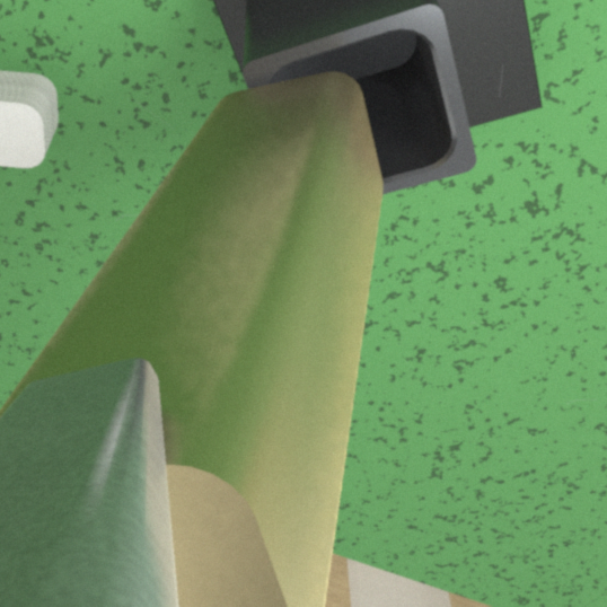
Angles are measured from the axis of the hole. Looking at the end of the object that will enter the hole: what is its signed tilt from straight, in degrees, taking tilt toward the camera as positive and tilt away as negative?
-11°
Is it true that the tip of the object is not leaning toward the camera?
Yes
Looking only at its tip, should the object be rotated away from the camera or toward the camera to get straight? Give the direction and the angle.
Toward the camera, 11°
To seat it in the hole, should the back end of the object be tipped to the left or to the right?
right
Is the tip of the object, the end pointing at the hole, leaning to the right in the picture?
Yes
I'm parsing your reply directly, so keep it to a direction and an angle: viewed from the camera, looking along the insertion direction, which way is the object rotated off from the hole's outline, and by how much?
clockwise 3°
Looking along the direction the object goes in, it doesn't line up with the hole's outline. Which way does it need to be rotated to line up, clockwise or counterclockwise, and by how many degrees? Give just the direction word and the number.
counterclockwise 3
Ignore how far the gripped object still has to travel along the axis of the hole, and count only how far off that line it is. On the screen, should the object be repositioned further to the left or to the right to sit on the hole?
It should be repositioned further to the right.
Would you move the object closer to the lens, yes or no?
Yes
